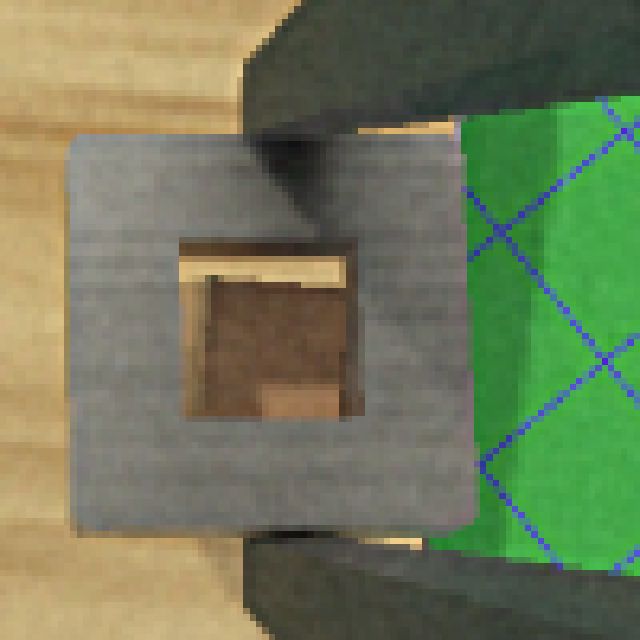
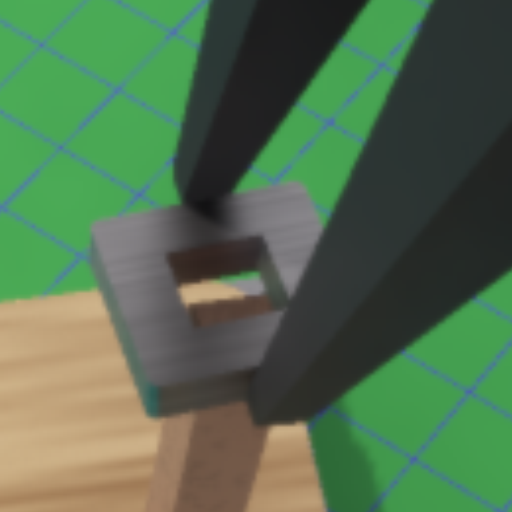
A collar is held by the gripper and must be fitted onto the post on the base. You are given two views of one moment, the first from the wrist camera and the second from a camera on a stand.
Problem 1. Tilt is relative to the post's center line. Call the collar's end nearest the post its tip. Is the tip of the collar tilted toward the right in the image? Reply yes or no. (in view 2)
yes
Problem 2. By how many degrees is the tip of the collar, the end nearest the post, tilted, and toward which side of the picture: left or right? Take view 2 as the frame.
5° to the right
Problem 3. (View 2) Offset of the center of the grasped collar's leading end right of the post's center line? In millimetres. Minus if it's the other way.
-1
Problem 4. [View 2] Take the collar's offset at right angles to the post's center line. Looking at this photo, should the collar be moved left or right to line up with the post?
It should be moved right.
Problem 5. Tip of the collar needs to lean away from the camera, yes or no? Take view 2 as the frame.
Yes
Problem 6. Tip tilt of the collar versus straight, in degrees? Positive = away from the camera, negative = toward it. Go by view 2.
-9°
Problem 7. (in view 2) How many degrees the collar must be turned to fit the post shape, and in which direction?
5° clockwise
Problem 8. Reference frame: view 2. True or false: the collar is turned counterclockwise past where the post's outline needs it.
True
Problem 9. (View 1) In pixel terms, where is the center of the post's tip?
(279, 355)
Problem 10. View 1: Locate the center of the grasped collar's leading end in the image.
(258, 344)
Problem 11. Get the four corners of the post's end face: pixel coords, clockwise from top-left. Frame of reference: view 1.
(221, 286), (348, 297), (338, 424), (210, 414)
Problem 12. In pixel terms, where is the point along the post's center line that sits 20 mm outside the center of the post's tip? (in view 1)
(348, 359)
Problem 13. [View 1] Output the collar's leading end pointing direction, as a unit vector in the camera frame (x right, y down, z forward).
[-0.05, 0.19, 0.98]
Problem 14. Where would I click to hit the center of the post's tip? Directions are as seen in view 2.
(238, 331)
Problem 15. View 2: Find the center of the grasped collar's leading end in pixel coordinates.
(224, 317)
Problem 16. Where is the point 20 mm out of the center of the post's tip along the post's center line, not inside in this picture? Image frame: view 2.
(273, 191)
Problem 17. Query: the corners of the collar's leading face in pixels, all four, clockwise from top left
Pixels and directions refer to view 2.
(86, 258), (296, 216), (368, 377), (148, 423)
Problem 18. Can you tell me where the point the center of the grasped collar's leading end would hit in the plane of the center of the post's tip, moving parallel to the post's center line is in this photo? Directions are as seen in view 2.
(221, 329)
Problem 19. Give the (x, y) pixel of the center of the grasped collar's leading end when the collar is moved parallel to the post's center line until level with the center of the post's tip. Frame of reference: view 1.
(253, 344)
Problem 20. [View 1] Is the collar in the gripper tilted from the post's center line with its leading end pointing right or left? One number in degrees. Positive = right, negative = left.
0
